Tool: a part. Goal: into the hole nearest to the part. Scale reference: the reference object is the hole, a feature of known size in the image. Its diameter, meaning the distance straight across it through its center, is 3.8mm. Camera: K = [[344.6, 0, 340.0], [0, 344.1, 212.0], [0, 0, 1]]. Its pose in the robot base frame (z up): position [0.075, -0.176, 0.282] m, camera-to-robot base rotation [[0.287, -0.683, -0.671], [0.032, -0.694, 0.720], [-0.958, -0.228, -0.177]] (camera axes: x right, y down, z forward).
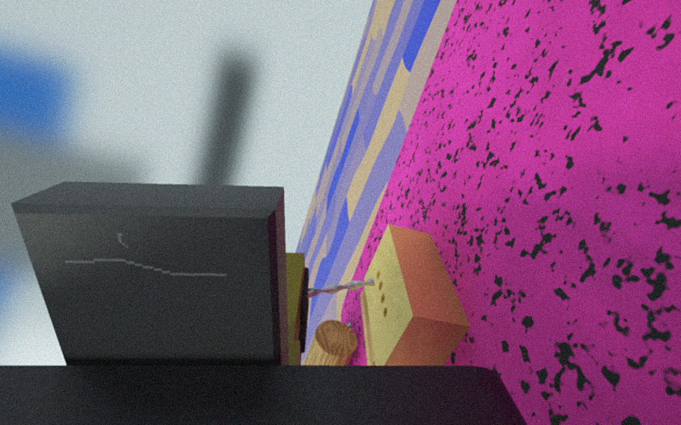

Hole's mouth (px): (380, 285)
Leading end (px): (373, 281)
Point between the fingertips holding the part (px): (292, 287)
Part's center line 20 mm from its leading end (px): (325, 290)
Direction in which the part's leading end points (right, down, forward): [0.94, -0.09, 0.32]
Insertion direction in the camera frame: [0.96, 0.23, 0.18]
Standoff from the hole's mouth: 3.8 mm
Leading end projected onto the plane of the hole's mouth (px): (382, 283)
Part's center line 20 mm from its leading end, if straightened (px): (324, 271)
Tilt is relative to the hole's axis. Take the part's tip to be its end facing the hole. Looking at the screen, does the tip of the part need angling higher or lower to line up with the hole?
Lower
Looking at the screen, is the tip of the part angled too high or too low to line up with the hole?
Too high
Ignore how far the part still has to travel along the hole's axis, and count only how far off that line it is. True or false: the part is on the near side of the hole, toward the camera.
True
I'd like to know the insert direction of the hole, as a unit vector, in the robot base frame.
[0.00, 0.00, -1.00]
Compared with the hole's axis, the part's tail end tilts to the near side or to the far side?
Near side
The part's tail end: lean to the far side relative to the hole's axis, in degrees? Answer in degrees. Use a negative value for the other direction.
-6.0
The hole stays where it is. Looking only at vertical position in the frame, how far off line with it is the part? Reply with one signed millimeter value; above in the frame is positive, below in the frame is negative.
+1.0 mm
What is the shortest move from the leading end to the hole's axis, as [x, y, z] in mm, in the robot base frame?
[-2.3, 0.5, 0.0]
